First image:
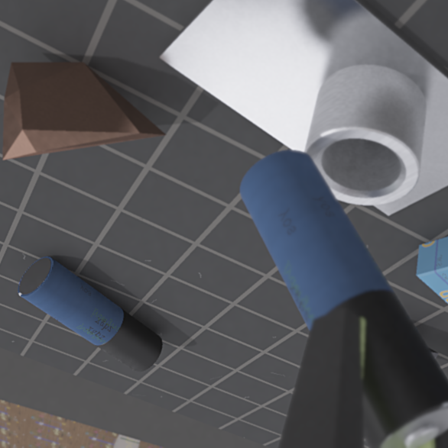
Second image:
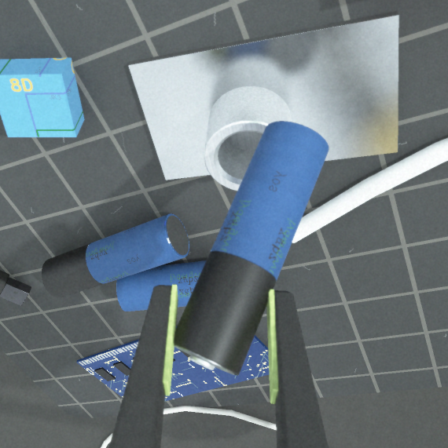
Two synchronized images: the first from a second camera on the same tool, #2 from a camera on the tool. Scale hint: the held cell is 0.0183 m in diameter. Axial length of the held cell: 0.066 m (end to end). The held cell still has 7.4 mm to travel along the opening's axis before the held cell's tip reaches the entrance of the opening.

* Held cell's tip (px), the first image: [276, 178]
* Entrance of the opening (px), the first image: [360, 169]
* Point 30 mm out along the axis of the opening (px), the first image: [341, 278]
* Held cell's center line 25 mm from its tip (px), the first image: [323, 261]
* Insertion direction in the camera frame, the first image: [0.18, -0.80, 0.58]
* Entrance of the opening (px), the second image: [248, 159]
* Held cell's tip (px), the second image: [296, 138]
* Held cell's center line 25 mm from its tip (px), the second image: [263, 217]
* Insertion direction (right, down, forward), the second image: [0.15, -0.64, 0.75]
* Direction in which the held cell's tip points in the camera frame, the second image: [0.43, -0.86, 0.28]
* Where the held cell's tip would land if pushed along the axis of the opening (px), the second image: [295, 124]
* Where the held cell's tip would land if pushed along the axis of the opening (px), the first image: [283, 154]
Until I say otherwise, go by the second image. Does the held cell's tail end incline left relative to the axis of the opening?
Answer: Yes
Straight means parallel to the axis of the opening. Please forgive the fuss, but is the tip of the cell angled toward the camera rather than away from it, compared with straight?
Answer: Yes
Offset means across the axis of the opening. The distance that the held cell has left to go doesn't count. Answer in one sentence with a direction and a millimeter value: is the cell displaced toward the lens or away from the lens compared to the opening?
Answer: It is displaced 12 mm toward the lens.
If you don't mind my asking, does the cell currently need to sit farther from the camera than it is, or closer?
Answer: farther
